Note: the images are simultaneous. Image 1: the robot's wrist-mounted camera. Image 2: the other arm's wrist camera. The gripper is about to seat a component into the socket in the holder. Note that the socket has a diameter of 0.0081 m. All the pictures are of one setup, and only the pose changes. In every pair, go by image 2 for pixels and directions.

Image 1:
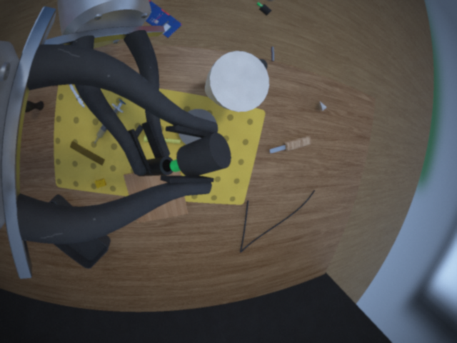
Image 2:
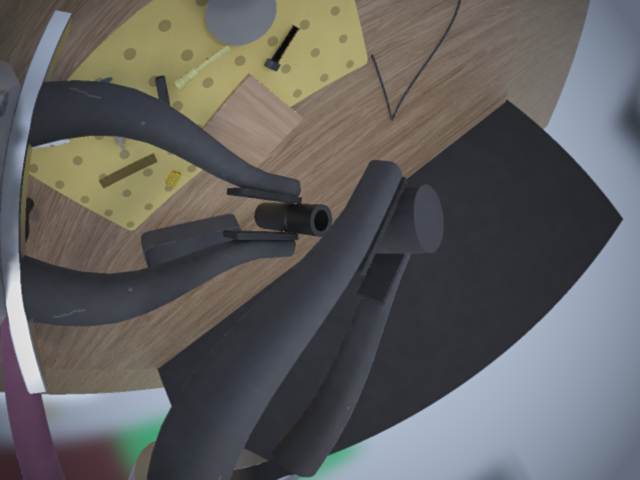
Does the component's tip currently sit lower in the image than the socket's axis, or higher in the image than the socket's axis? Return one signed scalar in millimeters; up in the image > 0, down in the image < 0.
-1.5
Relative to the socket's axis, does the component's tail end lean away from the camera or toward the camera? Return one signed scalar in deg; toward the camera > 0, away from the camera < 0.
7.2
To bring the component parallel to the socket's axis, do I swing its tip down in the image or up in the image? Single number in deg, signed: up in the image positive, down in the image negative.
8.3
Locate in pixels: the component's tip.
(340, 226)

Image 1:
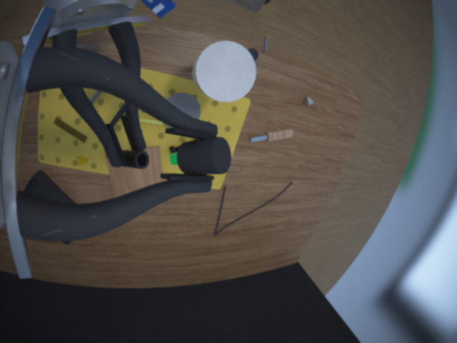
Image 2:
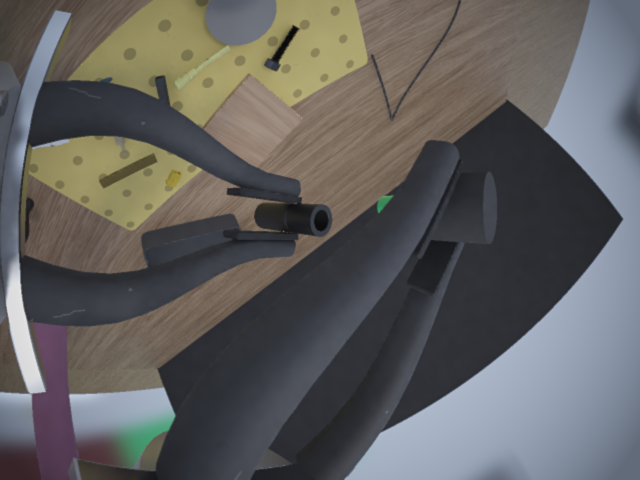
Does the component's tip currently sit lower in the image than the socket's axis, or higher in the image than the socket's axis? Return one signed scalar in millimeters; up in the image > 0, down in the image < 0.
6.2
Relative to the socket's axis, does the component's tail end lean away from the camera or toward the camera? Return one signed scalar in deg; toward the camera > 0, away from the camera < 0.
5.2
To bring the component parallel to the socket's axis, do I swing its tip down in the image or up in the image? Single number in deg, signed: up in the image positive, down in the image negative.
3.1
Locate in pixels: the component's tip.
(383, 207)

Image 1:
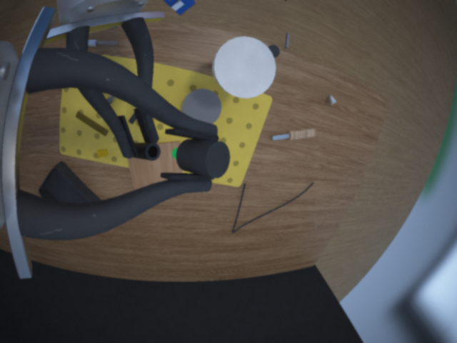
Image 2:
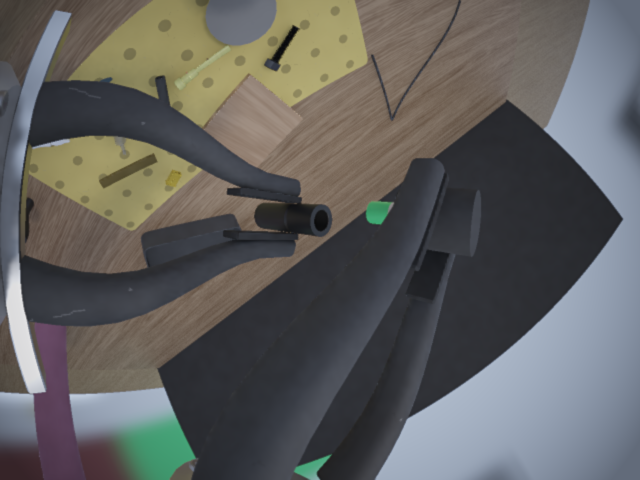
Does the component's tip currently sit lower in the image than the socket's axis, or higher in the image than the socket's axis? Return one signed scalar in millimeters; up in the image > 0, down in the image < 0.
4.4
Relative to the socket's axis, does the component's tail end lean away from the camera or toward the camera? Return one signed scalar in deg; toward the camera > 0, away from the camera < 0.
-1.7
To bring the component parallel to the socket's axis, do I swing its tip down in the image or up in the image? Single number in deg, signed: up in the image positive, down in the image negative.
-1.1
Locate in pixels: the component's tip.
(371, 212)
